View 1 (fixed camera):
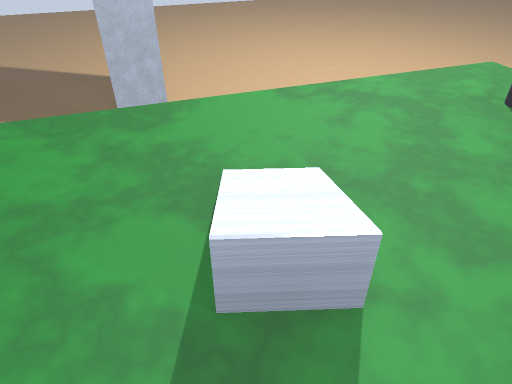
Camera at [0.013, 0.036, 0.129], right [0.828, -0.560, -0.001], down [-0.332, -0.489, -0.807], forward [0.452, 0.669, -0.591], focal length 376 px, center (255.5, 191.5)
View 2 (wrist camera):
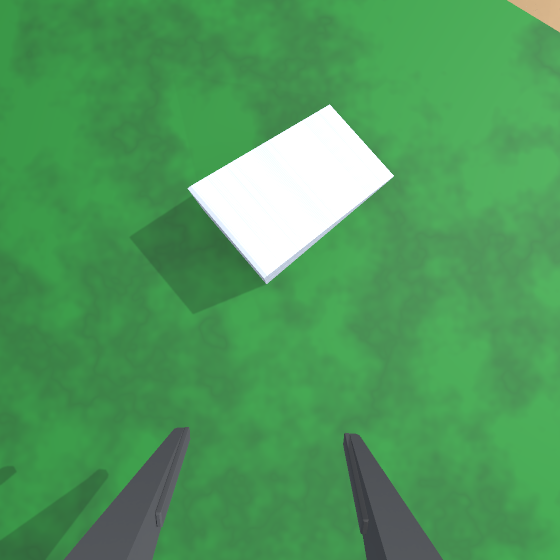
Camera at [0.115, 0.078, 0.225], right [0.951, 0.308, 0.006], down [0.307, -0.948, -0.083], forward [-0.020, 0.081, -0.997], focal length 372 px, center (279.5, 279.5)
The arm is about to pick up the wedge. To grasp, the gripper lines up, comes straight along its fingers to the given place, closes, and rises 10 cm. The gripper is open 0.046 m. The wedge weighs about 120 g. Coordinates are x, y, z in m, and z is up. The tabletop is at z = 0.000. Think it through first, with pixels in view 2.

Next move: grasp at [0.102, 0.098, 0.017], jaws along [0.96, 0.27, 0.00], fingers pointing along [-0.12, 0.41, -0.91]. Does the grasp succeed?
Open fingertips: [225, 268] and [307, 271]
Their height above the table: 0.017 m
Way in: clear.
The fingers overlap it by 0.020 m from their tips.
They meet a corner or a slope.
That's too steep for friction to hold.
Answer: No.
